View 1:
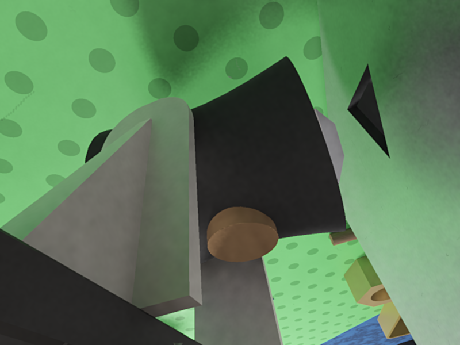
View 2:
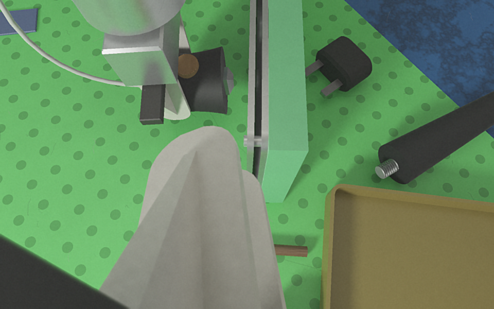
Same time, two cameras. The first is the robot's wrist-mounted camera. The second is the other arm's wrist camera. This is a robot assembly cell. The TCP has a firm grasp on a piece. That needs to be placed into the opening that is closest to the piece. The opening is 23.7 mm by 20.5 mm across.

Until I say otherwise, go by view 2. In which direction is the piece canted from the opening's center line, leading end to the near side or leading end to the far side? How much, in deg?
Near side, 1 degree
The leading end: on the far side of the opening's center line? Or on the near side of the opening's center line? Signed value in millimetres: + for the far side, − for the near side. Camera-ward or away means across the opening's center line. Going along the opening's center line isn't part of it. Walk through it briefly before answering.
View 2: leading end at [233, 80], opening at [248, 85]
View 1: leading end at [337, 138], opening at [366, 111]
Let g be the gap along the axis, d the offset away from view 2's camera, and s the offset downward in view 2
s ≈ -3.1 mm
In view 2 it looks 10.4 mm out along the axis: 1.0 g = 10.4
In view 1 it looks 3.8 mm across the axis (down is positive): -0.96 d + 0.29 s = 3.8
Solving: g = 10.4 mm, d = -4.9 mm
=> -4.9
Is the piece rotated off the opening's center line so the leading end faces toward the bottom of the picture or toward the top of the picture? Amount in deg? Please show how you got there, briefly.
Leading end at [233, 80]
30 mm back along its center line: [189, 82]
If it were straight, that would be at [189, 79]
The difference has a component of 3.6 px toward the bottom of the picture
At about 1.5 px/mm, that's 3.6 / 1.5 = 2.4 mm
Its tail end leans asin(2.4 / 30) = 5° that way, so its leading end points toward the top of the picture
=> Up, 5 degrees
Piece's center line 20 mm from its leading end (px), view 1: [260, 164]
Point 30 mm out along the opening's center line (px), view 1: [256, 150]
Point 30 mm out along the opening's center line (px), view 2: [205, 84]
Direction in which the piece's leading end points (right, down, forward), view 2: [1.00, -0.05, -0.03]
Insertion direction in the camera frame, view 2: [1.00, 0.02, 0.01]
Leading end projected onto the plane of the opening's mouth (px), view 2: [248, 80]
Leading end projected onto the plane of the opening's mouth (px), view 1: [378, 124]
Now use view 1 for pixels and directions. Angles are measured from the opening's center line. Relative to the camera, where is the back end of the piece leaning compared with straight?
Away from the camera
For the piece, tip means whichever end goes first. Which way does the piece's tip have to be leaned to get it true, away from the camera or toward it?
Away
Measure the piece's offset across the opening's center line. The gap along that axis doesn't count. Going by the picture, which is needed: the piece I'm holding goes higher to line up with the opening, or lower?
higher
